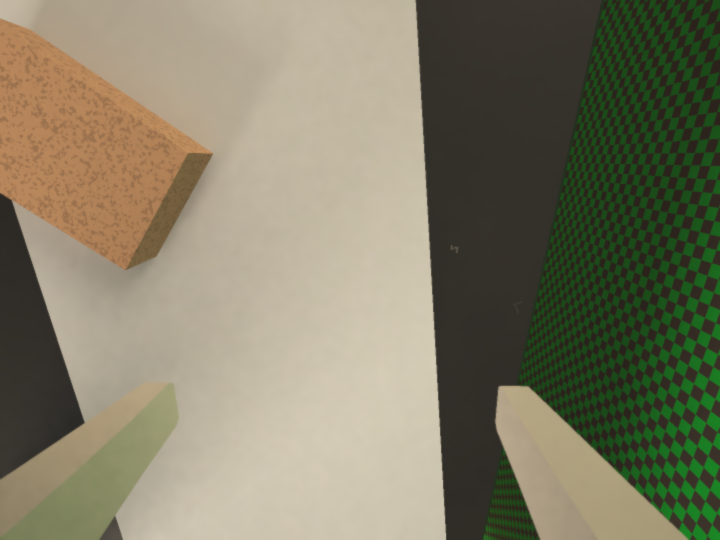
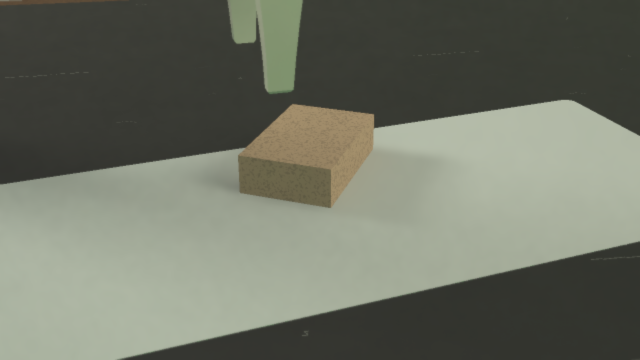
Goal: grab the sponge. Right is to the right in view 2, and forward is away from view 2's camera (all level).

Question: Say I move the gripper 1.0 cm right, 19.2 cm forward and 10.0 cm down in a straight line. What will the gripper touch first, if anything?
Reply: The sponge
